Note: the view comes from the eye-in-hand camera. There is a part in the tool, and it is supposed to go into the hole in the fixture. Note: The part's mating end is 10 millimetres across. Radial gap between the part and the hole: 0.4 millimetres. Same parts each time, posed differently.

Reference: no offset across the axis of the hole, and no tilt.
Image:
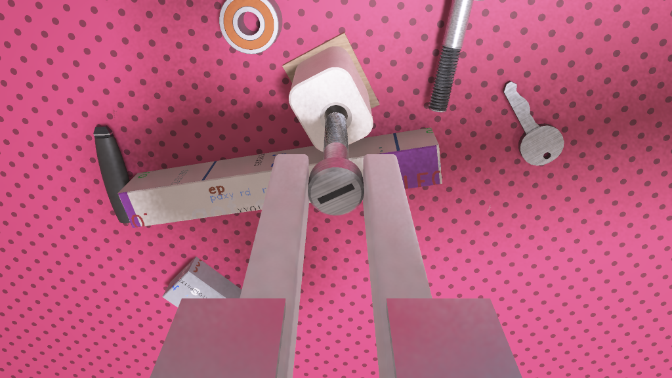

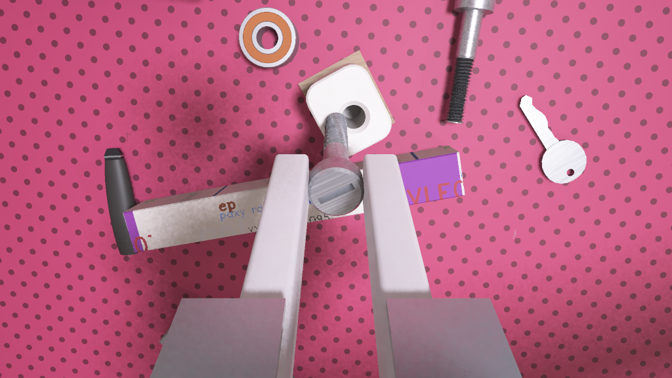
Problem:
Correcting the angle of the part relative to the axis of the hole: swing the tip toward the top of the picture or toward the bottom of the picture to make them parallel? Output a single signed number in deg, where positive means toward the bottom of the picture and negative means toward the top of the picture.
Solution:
14.2

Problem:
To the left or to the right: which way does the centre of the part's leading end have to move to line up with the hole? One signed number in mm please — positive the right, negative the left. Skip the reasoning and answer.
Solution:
8.1

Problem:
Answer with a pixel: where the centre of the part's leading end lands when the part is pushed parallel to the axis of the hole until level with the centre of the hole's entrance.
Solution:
[336, 121]

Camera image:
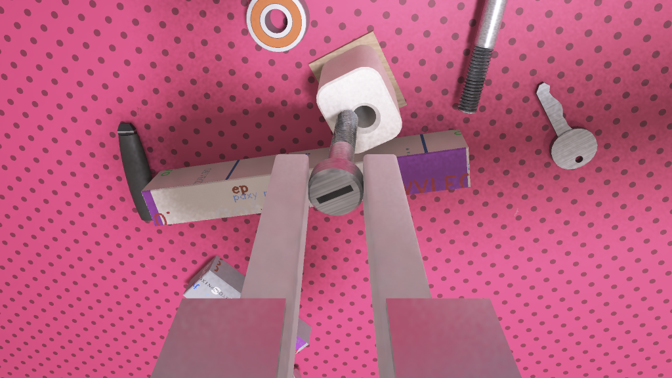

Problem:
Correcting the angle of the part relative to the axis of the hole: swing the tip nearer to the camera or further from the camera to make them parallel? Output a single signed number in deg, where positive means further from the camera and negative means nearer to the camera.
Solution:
0.9

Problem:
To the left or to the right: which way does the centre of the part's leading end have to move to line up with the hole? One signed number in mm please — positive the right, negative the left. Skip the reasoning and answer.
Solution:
7.4

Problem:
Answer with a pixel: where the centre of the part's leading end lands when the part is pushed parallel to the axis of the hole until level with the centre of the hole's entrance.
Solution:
[347, 118]

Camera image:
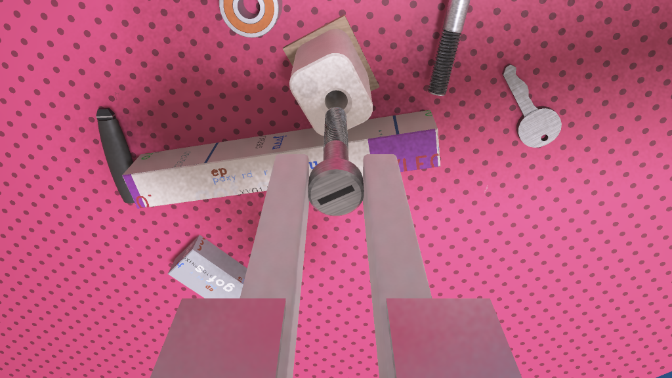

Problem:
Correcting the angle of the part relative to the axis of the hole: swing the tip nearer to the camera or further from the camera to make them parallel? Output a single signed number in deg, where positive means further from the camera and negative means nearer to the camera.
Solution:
-0.9

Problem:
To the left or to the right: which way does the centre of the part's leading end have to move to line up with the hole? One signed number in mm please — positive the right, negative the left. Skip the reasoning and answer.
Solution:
0.2

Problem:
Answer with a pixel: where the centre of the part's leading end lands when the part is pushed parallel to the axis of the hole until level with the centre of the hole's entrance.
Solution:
[335, 106]
